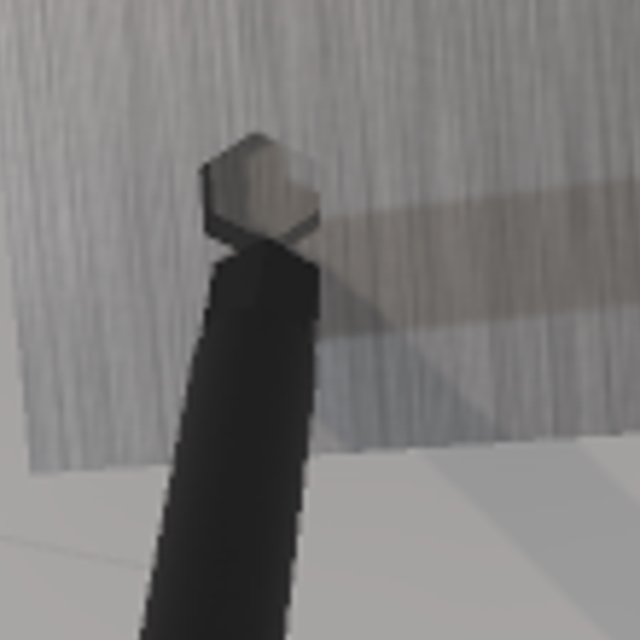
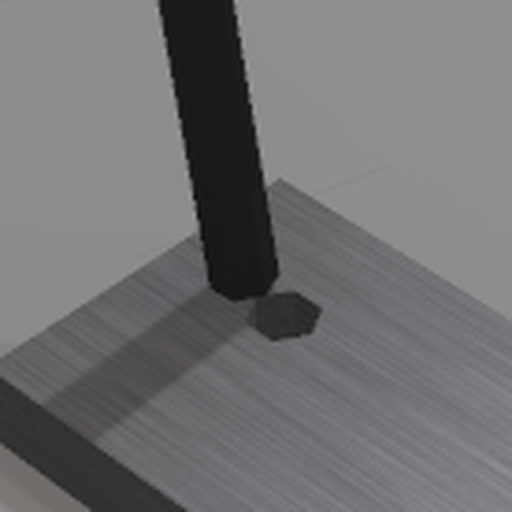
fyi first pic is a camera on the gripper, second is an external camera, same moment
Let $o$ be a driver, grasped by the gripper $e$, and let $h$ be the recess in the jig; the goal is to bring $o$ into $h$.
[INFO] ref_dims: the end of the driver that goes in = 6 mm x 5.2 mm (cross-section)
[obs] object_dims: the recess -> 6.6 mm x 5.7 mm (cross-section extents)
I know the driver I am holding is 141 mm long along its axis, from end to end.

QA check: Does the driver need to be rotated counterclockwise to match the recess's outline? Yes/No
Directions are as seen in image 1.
Yes
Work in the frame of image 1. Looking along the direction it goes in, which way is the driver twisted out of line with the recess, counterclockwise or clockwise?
It's twisted 6° clockwise out of line.
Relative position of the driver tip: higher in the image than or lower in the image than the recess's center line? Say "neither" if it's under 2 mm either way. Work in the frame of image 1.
Lower
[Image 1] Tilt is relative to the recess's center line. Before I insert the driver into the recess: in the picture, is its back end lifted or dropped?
Dropped
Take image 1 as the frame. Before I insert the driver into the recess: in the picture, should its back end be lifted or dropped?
Lifted
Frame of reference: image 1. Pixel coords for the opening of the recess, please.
(260, 197)
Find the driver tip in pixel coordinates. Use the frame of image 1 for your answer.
(266, 290)
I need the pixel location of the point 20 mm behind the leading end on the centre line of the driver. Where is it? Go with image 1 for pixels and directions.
(242, 447)
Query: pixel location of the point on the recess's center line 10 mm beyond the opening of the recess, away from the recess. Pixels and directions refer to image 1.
(249, 230)
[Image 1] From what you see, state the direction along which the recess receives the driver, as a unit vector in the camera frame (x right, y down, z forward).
[-0.01, -0.21, 0.98]
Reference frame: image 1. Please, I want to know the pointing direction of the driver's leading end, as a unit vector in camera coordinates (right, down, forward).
[0.00, -0.39, 0.92]
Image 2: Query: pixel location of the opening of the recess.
(283, 315)
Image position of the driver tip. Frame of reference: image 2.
(245, 285)
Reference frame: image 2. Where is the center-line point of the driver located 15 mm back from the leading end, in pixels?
(218, 129)
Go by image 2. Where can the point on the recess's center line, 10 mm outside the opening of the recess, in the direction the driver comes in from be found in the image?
(281, 222)
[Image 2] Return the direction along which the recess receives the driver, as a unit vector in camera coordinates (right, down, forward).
[0.07, 0.75, 0.66]
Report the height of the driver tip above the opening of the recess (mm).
0.6
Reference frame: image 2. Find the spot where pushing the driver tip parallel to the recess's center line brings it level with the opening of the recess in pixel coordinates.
(245, 290)
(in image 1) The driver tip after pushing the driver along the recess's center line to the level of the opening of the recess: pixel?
(267, 288)
